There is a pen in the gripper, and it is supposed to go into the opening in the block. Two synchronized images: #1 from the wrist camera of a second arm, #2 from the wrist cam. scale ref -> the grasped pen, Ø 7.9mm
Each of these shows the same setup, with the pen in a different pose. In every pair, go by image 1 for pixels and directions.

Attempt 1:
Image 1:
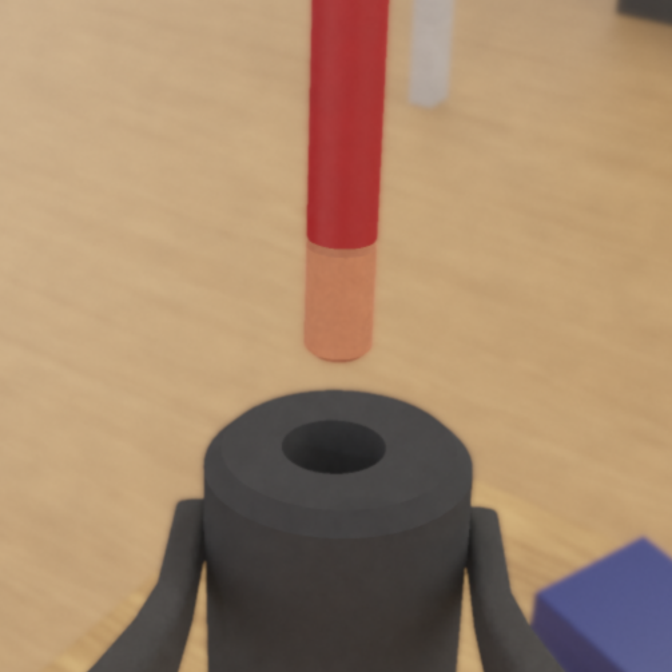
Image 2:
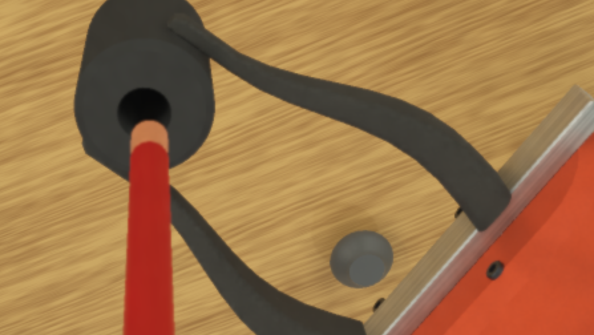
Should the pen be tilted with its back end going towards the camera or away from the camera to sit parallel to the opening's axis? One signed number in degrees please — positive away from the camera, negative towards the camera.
0

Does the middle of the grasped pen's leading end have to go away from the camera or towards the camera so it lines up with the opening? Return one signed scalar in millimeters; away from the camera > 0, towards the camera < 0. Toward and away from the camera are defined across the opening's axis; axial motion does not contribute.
1.5

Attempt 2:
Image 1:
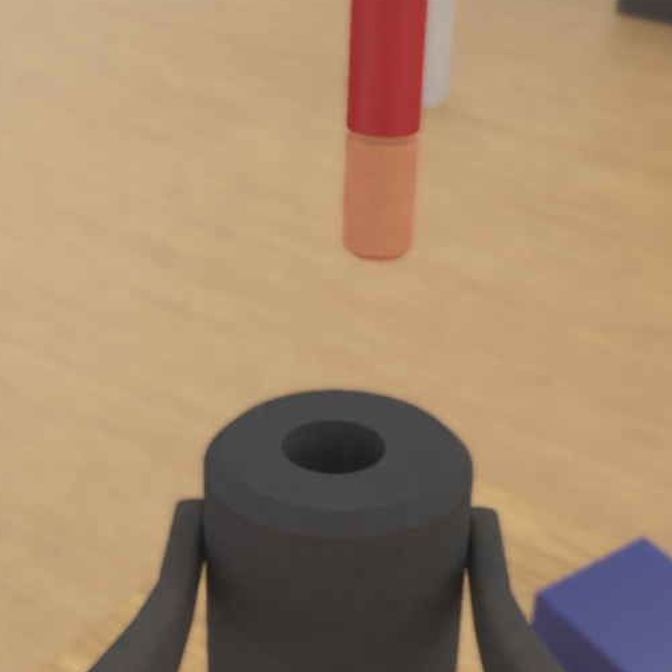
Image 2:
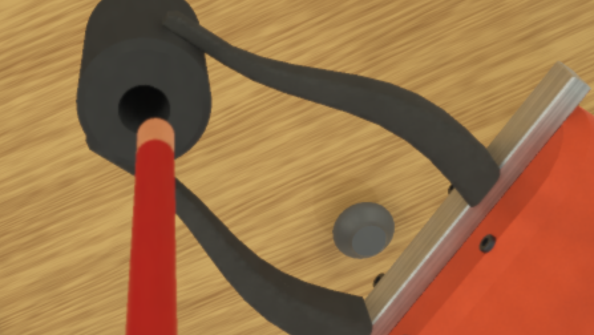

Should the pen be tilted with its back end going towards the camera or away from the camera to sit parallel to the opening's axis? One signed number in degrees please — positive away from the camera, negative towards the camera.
-2

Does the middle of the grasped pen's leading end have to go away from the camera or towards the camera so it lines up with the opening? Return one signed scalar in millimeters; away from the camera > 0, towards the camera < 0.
0.2

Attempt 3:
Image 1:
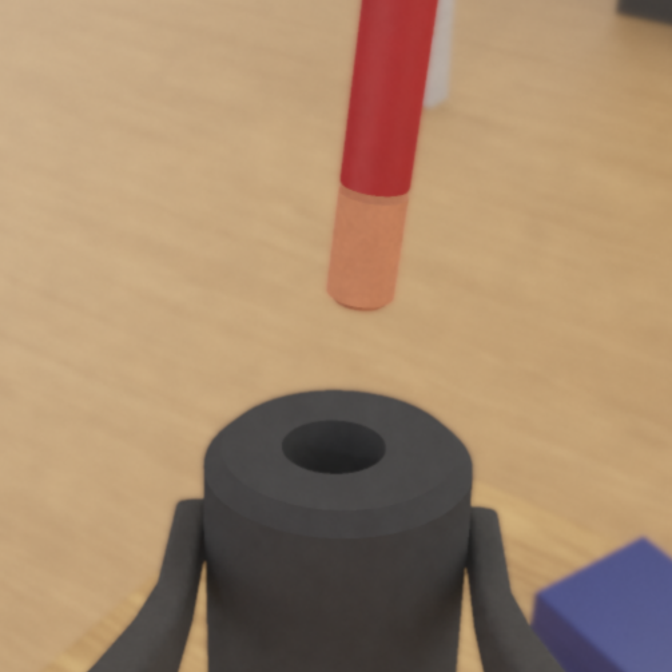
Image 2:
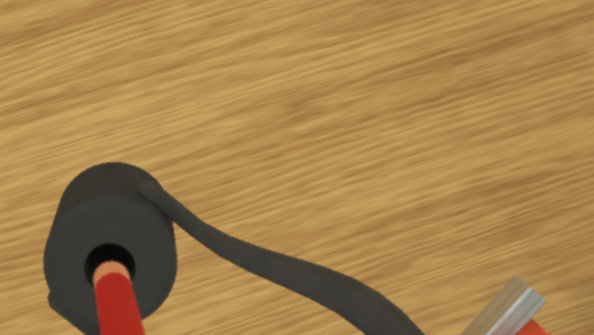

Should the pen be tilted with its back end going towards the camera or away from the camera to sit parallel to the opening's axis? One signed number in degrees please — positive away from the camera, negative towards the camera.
0

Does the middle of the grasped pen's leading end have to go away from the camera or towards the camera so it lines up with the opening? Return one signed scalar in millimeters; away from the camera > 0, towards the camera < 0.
-1.0

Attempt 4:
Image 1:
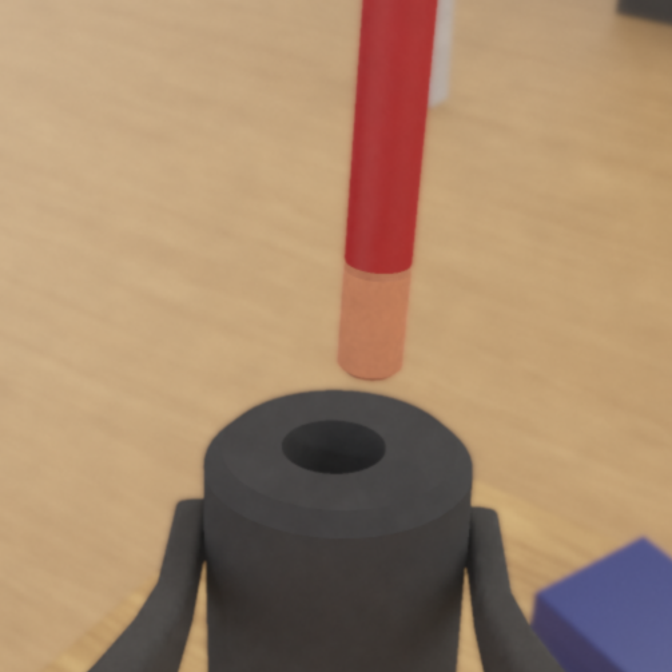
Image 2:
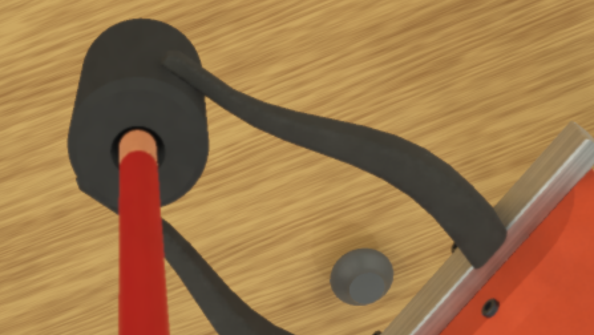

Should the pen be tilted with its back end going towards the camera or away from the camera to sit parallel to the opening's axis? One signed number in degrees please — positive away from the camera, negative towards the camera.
1

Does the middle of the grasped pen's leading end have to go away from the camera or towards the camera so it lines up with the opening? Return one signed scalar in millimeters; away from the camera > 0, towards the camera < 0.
-2.6

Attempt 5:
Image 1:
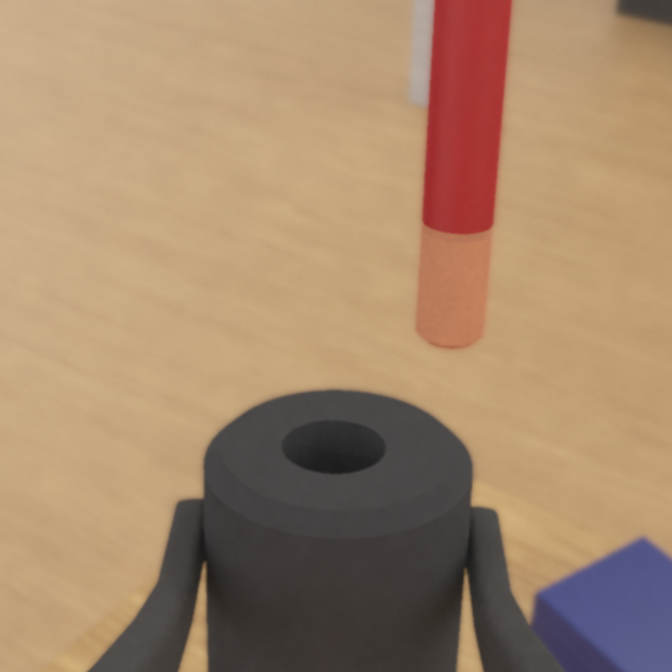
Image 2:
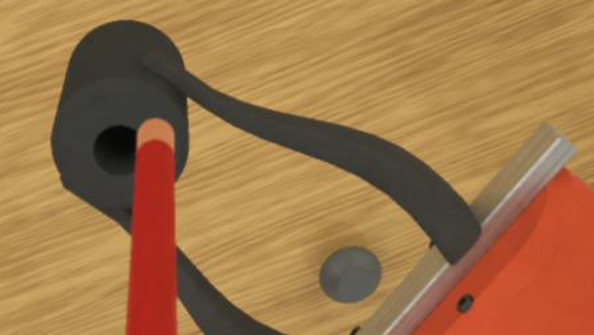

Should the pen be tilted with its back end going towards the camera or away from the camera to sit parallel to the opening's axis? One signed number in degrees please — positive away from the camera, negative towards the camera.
0

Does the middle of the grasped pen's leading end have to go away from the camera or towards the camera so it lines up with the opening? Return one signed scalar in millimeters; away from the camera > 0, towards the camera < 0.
0.8

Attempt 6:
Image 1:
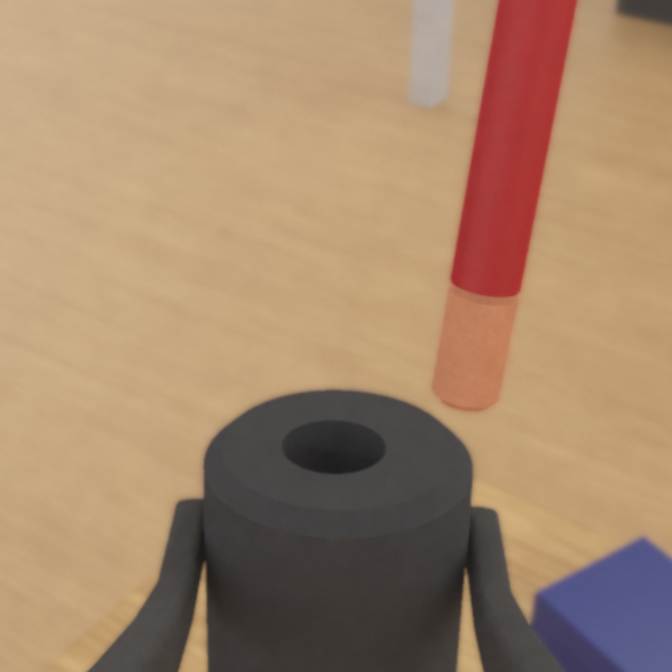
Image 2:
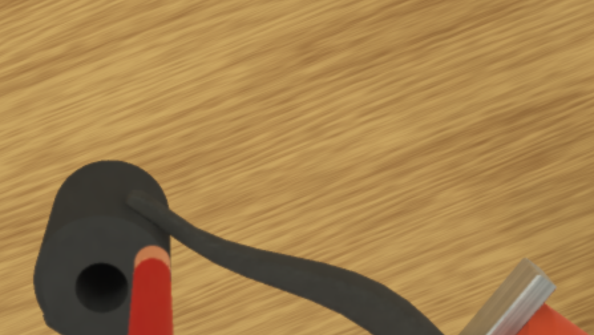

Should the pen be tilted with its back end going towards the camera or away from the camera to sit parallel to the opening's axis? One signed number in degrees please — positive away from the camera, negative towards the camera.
-4

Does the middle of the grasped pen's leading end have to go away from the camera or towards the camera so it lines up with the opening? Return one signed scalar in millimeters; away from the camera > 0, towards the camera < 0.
3.5
